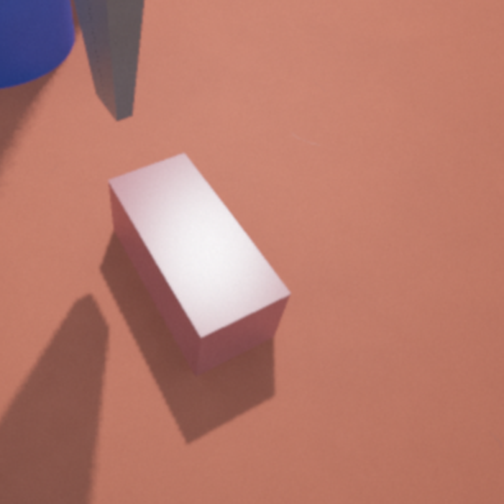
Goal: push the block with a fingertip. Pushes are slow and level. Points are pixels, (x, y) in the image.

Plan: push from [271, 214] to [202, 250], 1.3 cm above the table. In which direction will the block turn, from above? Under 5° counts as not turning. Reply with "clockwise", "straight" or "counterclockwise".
straight

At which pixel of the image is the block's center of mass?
[189, 256]

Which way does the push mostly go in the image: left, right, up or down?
left
